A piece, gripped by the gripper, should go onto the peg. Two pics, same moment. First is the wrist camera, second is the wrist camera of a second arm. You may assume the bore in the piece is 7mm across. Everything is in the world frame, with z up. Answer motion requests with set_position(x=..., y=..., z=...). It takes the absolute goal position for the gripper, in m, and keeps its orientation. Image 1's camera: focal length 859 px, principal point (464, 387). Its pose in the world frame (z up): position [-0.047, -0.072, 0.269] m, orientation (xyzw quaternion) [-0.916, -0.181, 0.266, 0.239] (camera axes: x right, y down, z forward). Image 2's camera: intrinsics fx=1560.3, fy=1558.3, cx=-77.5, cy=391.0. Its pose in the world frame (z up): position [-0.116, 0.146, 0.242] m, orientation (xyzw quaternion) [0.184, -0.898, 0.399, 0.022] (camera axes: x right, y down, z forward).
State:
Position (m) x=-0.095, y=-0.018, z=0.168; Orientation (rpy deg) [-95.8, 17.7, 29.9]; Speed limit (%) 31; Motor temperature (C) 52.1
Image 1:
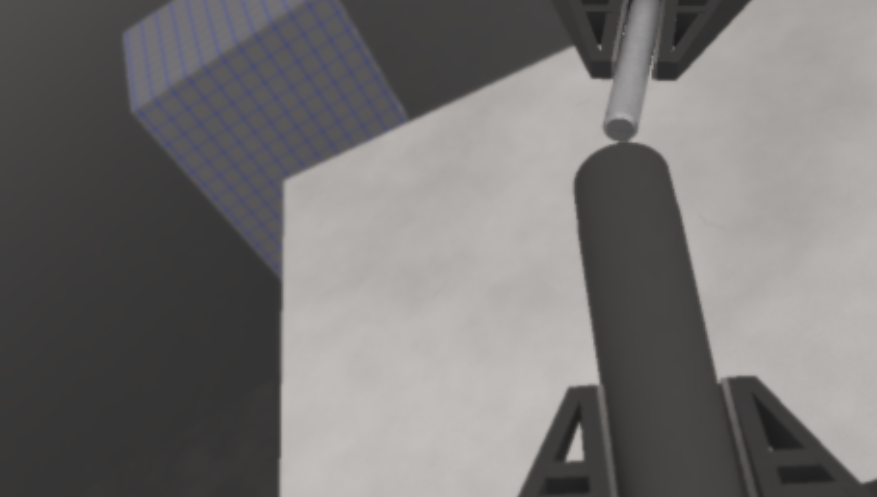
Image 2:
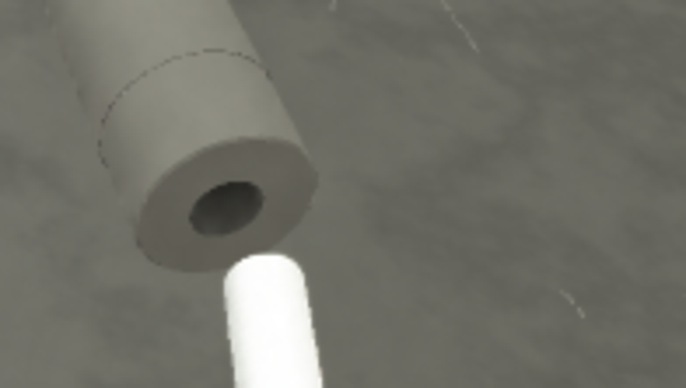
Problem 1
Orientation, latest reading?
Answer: [-95.8, 17.7, 29.9]
